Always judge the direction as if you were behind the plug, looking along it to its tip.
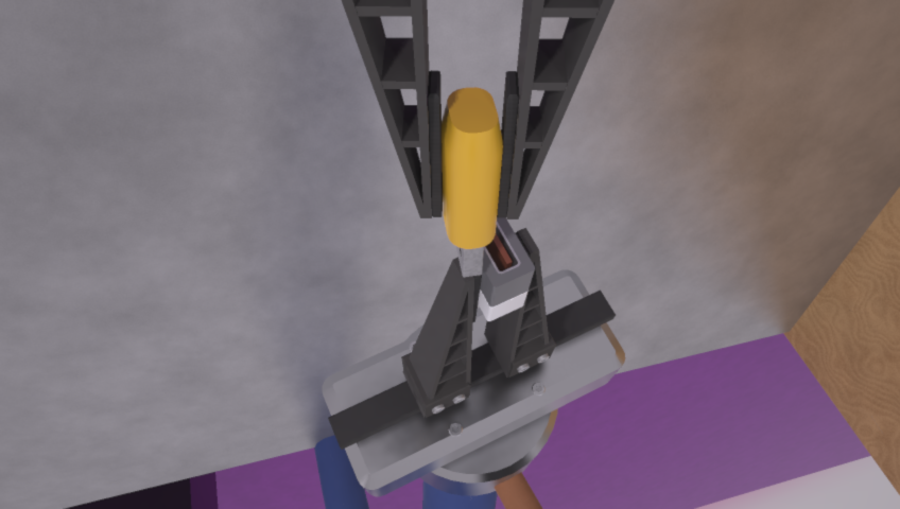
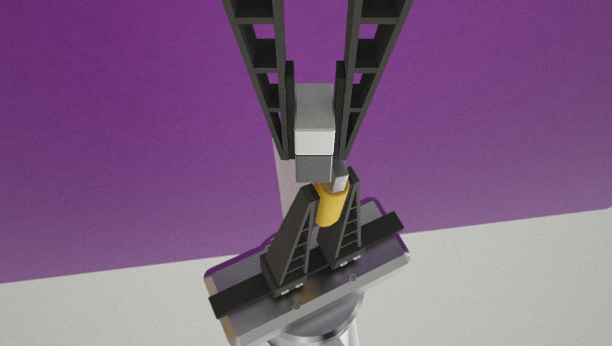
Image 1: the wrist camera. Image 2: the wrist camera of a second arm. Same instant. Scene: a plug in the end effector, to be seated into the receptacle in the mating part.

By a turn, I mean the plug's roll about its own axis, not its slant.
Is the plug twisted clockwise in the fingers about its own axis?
no
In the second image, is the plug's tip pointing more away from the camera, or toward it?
toward
